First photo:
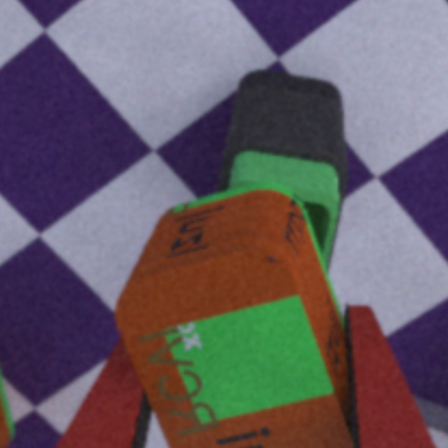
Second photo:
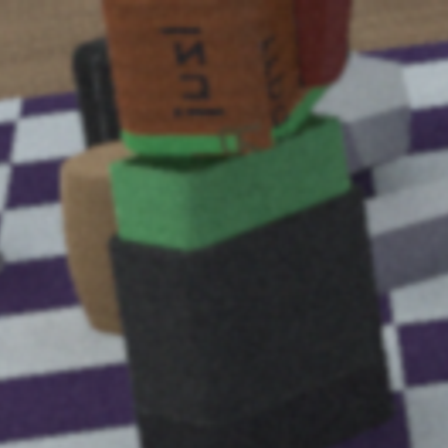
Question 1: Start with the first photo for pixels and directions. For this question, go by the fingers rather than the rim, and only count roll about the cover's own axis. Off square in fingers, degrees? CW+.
-17.7°

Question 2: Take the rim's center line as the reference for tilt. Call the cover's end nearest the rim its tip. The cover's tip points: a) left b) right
b

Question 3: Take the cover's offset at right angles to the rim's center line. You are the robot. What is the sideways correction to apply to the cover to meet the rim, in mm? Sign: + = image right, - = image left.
+1.4 mm

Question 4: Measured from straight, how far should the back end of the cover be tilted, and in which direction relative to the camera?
3.5°, away from the camera

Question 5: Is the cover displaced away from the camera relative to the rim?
Yes

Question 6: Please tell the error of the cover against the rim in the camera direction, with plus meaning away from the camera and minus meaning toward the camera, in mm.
+2.3 mm

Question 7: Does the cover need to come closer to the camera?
Yes.

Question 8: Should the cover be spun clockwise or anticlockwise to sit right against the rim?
clockwise

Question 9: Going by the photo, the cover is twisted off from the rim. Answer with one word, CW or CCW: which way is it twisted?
CCW
